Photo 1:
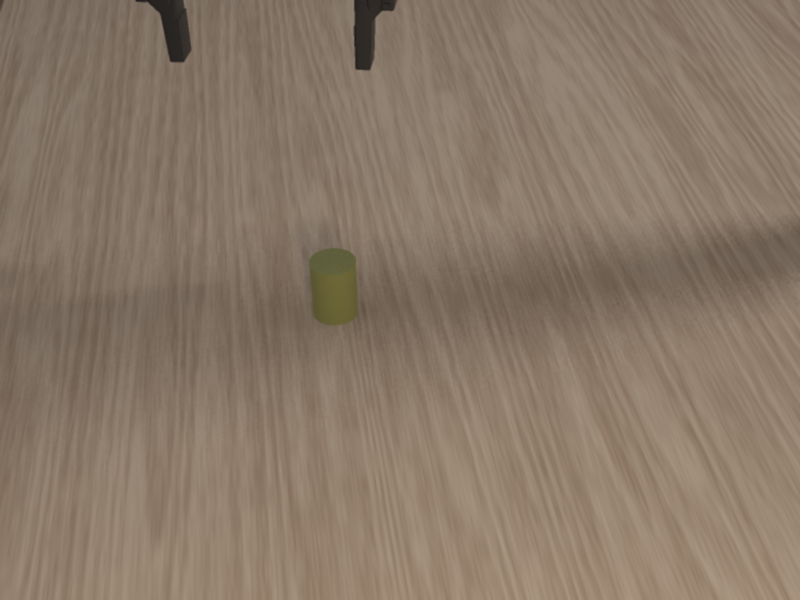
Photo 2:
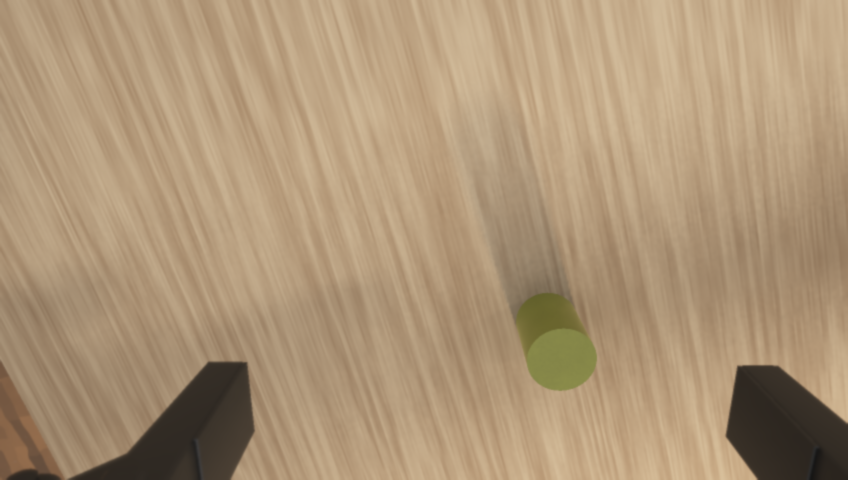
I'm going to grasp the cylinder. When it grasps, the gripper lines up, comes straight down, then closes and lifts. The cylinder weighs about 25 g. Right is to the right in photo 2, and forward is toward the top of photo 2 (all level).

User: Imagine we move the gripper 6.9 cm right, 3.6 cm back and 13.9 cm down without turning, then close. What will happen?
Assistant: A finger catches its edge, and pushes it aside.

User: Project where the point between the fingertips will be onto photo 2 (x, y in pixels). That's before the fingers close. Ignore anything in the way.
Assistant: (613, 302)
